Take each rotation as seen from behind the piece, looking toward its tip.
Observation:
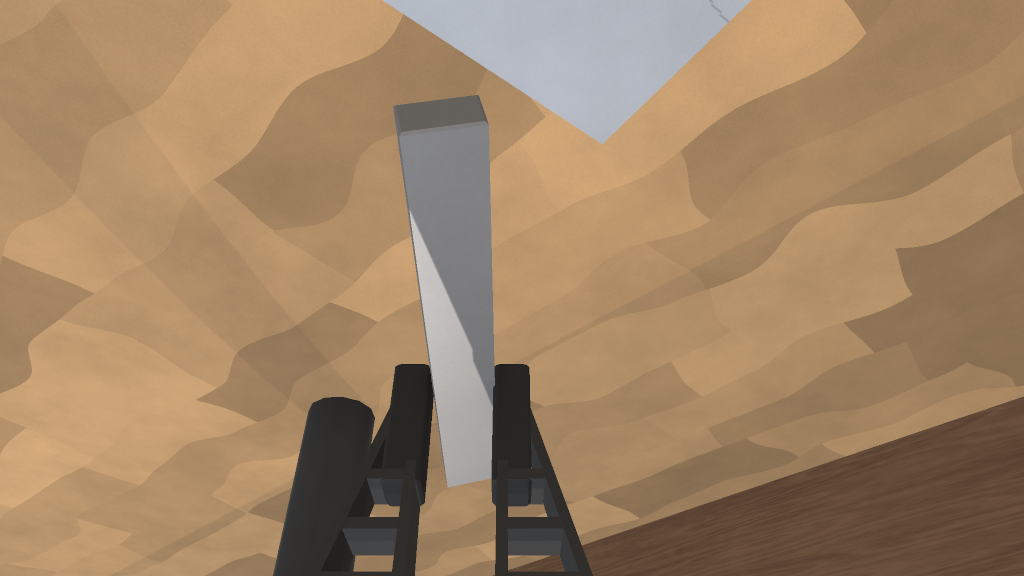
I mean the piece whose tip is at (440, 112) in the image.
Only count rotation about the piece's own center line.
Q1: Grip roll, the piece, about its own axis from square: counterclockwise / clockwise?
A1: clockwise
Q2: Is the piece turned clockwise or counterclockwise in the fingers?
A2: clockwise
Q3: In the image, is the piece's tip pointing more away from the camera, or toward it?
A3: toward
